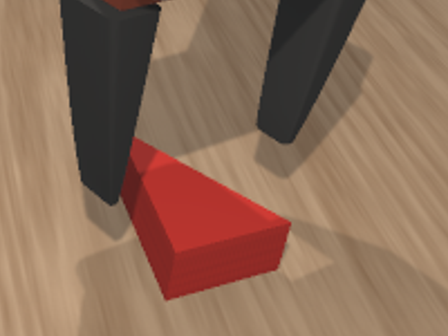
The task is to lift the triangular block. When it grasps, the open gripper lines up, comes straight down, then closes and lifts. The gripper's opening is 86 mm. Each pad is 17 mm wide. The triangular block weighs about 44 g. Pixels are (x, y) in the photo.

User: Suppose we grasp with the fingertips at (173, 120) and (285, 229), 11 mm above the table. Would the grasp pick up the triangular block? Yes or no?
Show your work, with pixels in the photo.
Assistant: Way in: a finger hits the triangular block at (279, 216).
Answer: No
